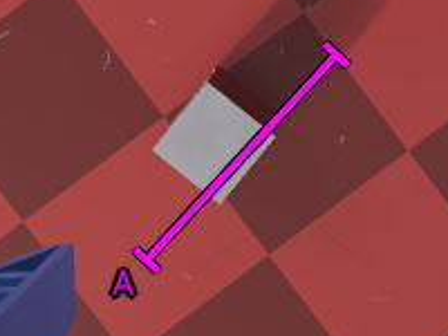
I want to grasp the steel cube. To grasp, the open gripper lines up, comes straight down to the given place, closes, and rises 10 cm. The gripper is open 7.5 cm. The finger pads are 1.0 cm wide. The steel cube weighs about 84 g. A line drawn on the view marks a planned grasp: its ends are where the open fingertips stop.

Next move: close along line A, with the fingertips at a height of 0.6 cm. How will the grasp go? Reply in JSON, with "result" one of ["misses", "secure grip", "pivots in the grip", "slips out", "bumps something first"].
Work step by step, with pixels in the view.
Open fingertips: [146, 260] and [336, 54]
Way in: clear.
The fingers overlap it by 1.6 cm from their tips.
Width at the pads: 2.1 cm
Once gripped, the pads press on it head-on.
Weight: about 84 g
Center of mass: [218, 132], 0.9 cm horizontally from the middle of where it's gripped
The pads can hold that.
Answer: {"result": "secure grip"}
